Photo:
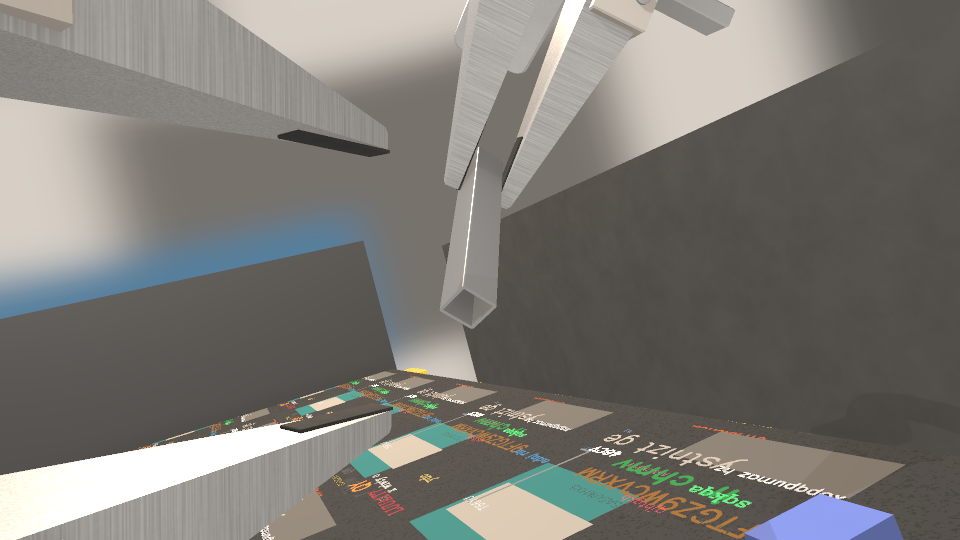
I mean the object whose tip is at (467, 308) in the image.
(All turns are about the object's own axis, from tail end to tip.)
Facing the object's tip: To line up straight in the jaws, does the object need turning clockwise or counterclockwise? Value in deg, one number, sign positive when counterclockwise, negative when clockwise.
13

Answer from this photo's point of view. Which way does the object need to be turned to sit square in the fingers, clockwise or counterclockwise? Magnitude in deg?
counterclockwise, 13 degrees
